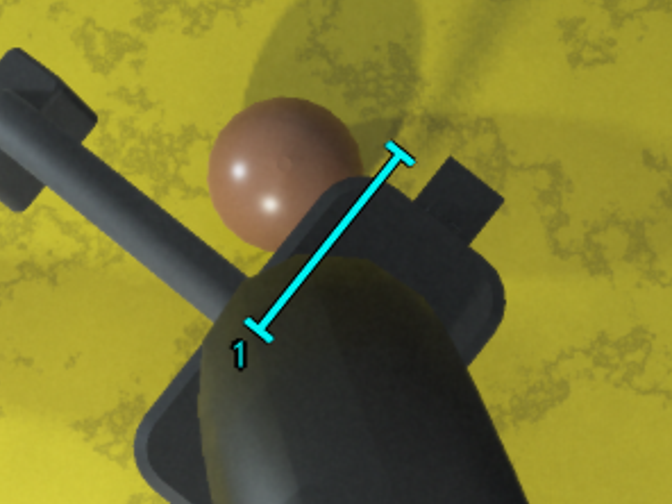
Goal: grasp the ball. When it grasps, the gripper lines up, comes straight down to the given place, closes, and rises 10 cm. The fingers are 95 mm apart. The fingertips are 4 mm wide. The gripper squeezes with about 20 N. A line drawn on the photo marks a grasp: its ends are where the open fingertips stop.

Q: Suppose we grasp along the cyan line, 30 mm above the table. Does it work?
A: No.
